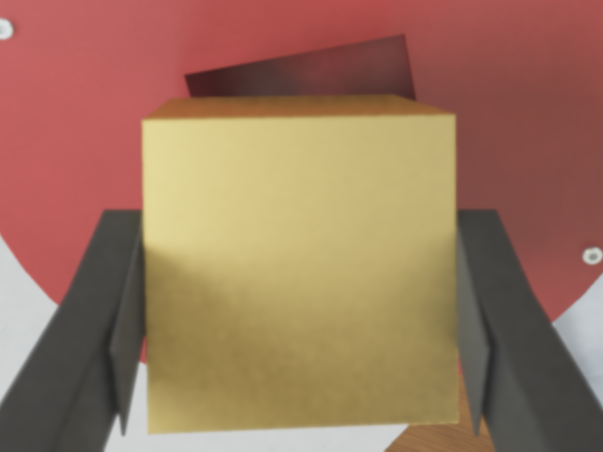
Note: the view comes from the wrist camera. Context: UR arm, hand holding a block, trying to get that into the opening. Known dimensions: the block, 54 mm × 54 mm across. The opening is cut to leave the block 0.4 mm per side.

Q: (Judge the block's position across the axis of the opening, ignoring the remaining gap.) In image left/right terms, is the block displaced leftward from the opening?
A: Yes

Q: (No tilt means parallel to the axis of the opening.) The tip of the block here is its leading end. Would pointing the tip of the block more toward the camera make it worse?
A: No

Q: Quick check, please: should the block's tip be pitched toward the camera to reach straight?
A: Yes

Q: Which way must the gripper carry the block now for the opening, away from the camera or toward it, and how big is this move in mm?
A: Toward the camera, 7.1 mm.

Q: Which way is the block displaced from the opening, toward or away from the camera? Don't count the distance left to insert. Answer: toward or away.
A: away

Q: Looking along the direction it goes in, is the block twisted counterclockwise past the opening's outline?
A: No.

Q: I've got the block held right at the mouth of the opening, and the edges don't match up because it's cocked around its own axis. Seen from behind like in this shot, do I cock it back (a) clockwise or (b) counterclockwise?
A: b

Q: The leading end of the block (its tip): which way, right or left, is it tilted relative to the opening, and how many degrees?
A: Left, 4°
